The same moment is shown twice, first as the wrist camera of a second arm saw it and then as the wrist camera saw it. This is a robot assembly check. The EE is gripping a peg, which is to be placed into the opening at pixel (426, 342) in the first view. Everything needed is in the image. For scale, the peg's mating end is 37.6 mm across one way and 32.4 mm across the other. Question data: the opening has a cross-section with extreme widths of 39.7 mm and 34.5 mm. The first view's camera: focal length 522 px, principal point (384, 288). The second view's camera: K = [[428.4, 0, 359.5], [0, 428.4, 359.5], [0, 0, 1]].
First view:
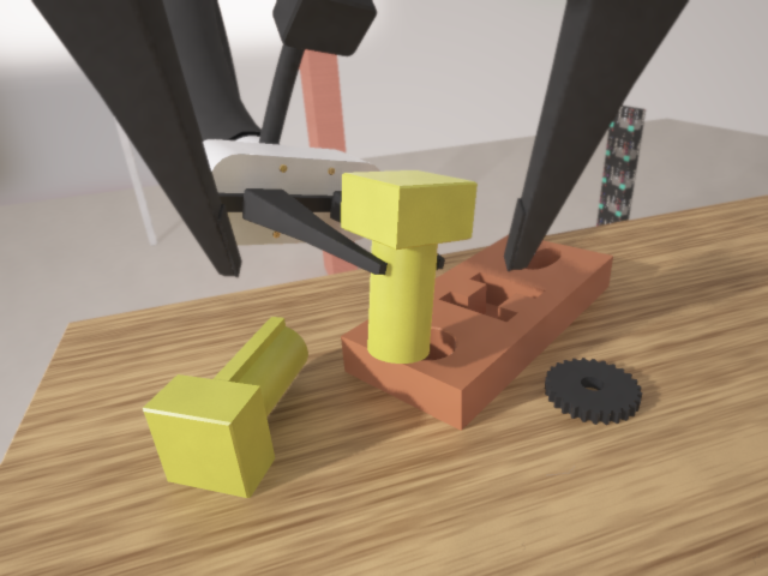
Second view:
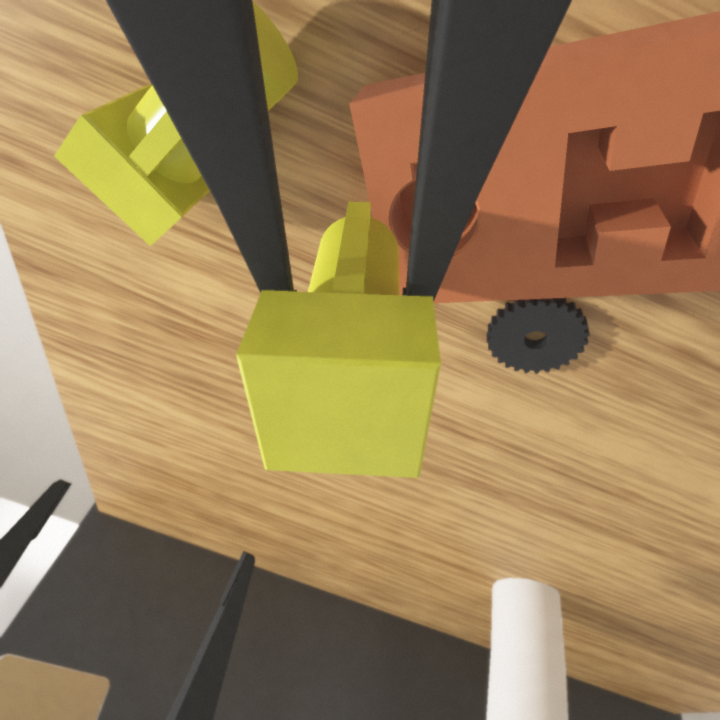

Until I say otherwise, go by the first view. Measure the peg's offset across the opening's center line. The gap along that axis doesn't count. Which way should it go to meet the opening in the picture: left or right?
Right
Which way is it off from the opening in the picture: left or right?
Left
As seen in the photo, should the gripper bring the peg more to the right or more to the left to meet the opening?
It should bring it more to the right.
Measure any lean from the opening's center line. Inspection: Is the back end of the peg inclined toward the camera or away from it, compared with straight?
The back end is inclined 7.8° away from the camera.
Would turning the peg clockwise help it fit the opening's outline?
No.
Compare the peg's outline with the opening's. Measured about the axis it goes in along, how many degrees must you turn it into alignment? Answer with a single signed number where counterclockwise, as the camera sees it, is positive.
+12.8 degrees
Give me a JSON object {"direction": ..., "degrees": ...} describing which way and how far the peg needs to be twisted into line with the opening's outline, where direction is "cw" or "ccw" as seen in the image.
{"direction": "ccw", "degrees": 12.8}
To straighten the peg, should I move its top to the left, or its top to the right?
Top to the left
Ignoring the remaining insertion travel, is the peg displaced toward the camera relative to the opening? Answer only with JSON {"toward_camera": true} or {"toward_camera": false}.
{"toward_camera": true}
